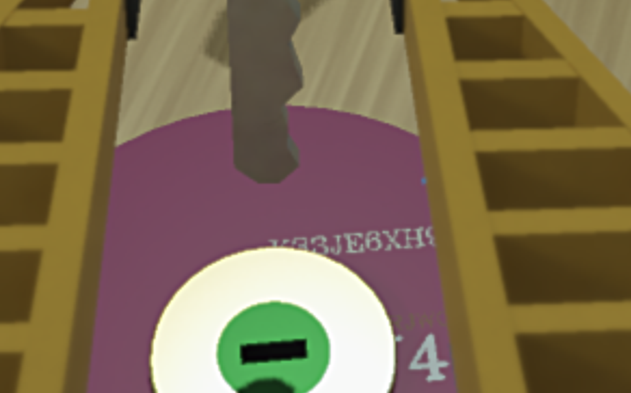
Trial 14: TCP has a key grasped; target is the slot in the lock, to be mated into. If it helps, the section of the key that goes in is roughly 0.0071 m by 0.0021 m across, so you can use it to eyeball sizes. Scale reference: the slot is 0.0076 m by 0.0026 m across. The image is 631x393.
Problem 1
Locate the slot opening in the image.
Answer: (273, 351)

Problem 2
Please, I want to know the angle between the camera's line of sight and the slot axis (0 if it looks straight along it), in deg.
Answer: 28.7°

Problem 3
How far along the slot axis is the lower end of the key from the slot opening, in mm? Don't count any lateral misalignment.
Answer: 24.6 mm

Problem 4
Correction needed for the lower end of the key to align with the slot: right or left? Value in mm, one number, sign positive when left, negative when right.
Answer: -0.2

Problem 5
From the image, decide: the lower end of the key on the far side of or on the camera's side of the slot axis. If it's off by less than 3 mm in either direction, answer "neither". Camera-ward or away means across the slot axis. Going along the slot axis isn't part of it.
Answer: far side

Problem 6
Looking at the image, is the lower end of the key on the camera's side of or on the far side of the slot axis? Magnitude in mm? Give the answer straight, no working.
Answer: far side, 7.0 mm

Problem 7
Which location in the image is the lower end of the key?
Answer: (269, 175)

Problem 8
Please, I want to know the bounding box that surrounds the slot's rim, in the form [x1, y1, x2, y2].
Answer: [239, 338, 308, 365]

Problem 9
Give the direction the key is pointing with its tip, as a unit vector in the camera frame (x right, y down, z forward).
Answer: [-0.05, 0.67, 0.74]

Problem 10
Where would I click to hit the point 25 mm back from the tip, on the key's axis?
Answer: (266, 22)

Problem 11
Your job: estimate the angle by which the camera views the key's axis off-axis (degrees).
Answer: 34.5°
